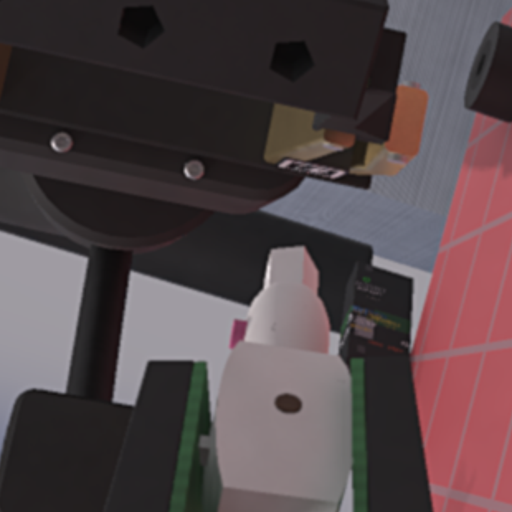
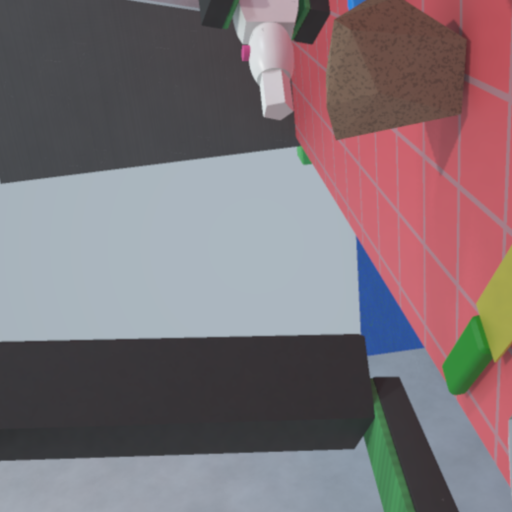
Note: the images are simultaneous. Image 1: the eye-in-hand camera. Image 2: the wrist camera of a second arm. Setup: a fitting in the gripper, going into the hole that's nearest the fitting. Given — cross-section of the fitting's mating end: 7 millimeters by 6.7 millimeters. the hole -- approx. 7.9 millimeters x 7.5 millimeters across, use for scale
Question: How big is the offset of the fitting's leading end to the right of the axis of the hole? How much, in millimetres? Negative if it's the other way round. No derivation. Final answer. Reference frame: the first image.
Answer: -1.7
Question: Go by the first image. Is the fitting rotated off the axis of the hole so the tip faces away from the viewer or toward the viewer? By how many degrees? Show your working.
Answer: Tip at (290, 265)
30 mm back along its center line: (281, 415)
If it were straight, that would be at (296, 402)
The difference has a component of 11.5 px away from the viewer
At about 7.3 px/mm, that's 11.5 / 7.3 = 1.6 mm
Its rear end leans asin(1.6 / 30) = 3° that way, so its tip points toward the viewer
Answer: 3 degrees toward
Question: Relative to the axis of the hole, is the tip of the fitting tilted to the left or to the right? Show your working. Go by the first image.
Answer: Tip at (290, 265)
30 mm back along its center line: (281, 415)
If it were straight, that would be at (296, 402)
The difference has a component of 15.8 px to the left
At about 9.03 px/mm, that's 15.8 / 9.03 = 1.7 mm
Its rear end leans asin(1.7 / 30) = 3° that way, so its tip points to the right
Answer: Right
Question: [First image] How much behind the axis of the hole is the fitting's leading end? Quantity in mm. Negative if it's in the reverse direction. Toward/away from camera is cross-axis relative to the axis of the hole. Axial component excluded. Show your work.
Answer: The first image: tip at (290, 265), hole at (291, 60)
The second image: tip at (277, 111), hole at (286, 350)
Let g be the gap along the axis, d the offset away from the first image's camera, and s the offset to the right in the first image
s ≈ -1.7 mm
In the first image it looks 27.2 mm out along the axis: 0.36 g + 0.93 d + 0.01 s = 27.2
In the second image it looks 53.1 mm out along the axis: 0.93 g + 0.34 d - 0.14 s = 53.1
Solving: g = 53.7 mm, d = 8.5 mm
Answer: 8.5
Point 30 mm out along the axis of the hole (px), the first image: (296, 132)
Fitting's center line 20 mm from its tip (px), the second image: (269, 42)
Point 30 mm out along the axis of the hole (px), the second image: (277, 222)
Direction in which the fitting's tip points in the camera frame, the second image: [0.08, 0.90, -0.44]
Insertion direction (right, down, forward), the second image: [0.05, 0.87, -0.50]
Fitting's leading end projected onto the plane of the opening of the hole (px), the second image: (295, 333)
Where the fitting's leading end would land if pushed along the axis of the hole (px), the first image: (284, 107)
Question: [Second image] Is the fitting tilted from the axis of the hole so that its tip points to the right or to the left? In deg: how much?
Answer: 2 degrees right
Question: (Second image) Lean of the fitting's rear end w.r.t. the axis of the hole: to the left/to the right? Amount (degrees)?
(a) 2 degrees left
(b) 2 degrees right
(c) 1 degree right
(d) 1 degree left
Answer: a
